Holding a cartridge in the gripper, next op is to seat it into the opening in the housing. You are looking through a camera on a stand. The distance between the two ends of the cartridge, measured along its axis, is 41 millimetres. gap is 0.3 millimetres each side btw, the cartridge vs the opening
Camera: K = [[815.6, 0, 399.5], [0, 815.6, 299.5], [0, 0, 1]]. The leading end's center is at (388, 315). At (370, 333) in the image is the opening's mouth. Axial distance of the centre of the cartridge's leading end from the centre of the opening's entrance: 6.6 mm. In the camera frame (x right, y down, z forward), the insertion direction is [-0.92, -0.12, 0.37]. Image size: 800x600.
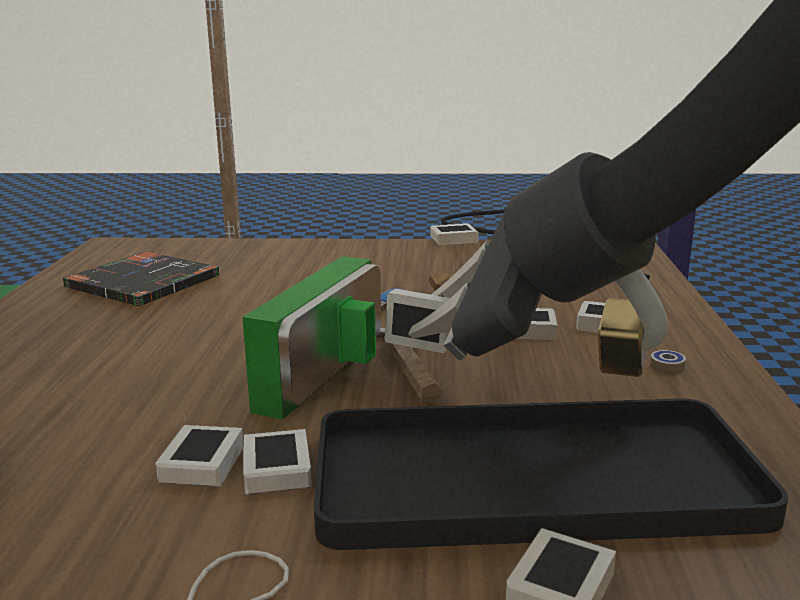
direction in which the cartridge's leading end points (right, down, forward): [-0.93, -0.16, 0.34]
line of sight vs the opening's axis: 67 degrees
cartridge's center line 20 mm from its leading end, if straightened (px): (418, 319)
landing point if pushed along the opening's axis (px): (378, 313)
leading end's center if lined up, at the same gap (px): (380, 334)

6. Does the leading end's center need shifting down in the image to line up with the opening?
yes

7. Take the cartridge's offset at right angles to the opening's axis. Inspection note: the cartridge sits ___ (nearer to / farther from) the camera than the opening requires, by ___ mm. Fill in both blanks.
Farther from, 8.7 mm

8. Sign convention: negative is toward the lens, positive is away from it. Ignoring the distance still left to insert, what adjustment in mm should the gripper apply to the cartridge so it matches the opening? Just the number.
-8.7

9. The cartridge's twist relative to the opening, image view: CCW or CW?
CW

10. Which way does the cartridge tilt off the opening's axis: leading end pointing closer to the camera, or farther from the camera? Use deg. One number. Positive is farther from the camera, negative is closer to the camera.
-1

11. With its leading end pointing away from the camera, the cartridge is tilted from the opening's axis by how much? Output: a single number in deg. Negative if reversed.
-1

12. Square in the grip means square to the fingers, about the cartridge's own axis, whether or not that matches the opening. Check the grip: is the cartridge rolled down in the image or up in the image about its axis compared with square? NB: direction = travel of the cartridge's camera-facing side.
up
